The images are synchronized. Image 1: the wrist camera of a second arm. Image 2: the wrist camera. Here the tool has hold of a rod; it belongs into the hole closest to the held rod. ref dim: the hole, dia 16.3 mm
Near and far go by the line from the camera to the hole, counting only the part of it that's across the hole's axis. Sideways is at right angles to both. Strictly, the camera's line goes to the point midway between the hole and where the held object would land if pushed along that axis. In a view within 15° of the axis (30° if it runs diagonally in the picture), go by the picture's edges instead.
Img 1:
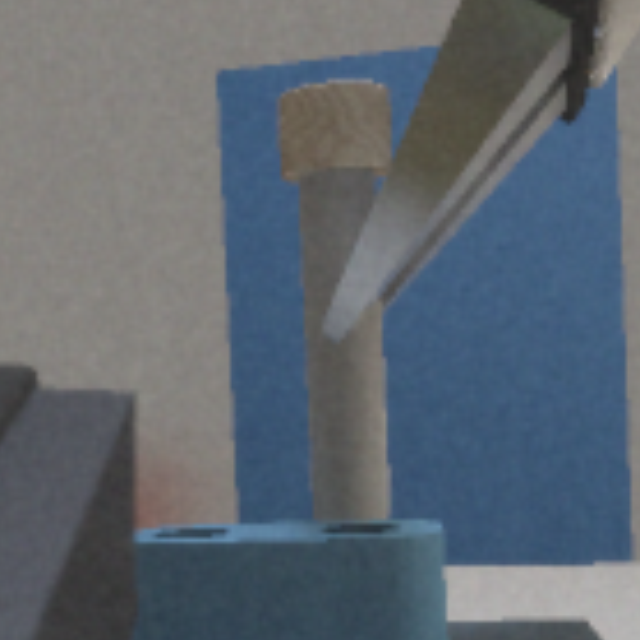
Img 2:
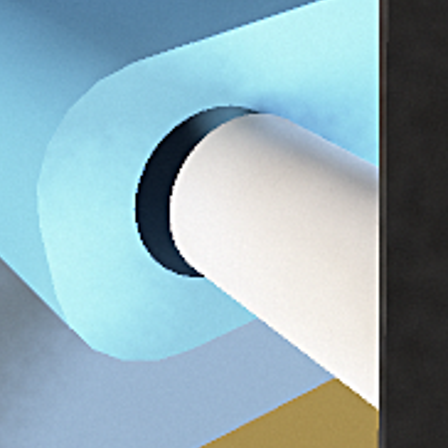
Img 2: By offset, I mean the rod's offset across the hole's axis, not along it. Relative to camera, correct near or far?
Near
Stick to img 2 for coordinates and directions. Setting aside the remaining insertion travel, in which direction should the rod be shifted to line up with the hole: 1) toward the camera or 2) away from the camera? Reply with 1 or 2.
1
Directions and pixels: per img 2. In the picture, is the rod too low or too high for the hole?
It's too high in the picture.
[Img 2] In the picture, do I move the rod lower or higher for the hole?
Move it lower in the picture.
